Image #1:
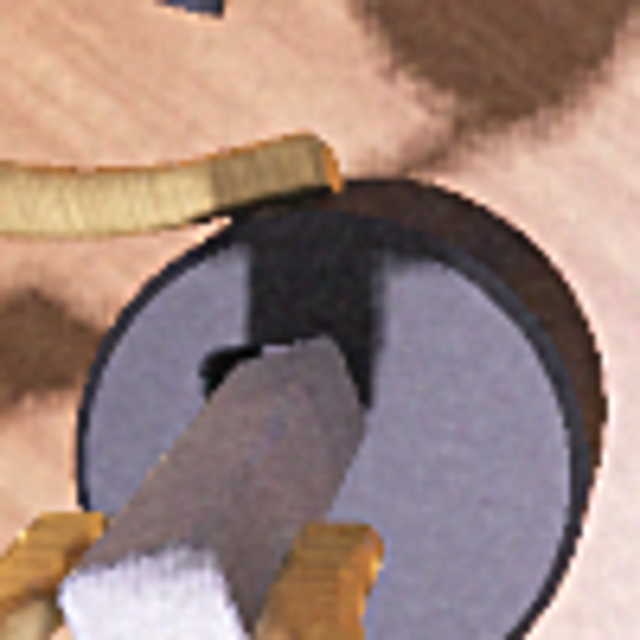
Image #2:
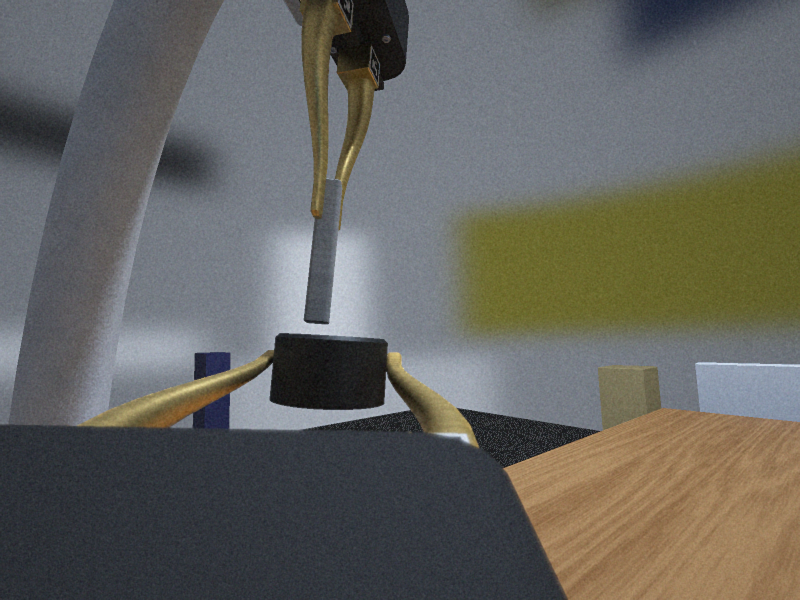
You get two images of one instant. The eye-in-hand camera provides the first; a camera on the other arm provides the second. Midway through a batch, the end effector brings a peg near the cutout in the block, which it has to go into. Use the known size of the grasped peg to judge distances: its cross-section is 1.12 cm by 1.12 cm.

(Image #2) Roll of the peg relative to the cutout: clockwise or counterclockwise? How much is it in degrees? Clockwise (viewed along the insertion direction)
12° counterclockwise
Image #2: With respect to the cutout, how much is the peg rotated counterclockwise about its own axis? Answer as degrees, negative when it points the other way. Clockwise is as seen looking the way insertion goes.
+12
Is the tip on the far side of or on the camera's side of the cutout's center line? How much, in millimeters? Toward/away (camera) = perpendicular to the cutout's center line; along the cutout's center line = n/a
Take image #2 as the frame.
4.7 mm to the far side
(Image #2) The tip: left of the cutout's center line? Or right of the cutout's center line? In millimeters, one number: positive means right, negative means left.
+0.5
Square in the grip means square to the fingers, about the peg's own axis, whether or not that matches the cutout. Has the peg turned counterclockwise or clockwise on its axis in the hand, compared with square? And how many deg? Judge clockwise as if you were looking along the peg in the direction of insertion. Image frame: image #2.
21° counterclockwise
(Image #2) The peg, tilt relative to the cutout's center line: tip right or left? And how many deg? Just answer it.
1° left
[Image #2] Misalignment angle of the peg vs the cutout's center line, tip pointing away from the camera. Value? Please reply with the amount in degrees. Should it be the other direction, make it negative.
-3
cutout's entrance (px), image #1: [267, 405]
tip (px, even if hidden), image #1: [299, 402]
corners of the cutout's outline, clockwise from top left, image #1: [202, 354], [317, 342], [333, 456], [219, 468]
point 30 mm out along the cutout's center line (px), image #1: [198, 481]
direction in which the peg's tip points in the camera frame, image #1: [0.01, -0.16, 0.99]
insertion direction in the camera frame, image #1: [0.06, -0.16, 0.99]
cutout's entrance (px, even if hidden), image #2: [314, 335]
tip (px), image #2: [316, 322]
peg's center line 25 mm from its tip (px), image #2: [321, 272]
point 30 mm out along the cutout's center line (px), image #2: [319, 271]
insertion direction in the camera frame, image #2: [-0.06, 0.99, -0.12]
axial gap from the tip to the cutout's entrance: 6.0 mm
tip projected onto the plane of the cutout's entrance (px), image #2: [315, 335]
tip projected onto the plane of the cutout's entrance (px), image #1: [311, 389]
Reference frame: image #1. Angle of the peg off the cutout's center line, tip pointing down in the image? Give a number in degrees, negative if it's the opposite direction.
0
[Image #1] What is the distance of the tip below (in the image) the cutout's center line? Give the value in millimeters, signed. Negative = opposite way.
-1.7
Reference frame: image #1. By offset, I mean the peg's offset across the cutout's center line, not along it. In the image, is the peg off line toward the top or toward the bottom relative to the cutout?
Toward the top
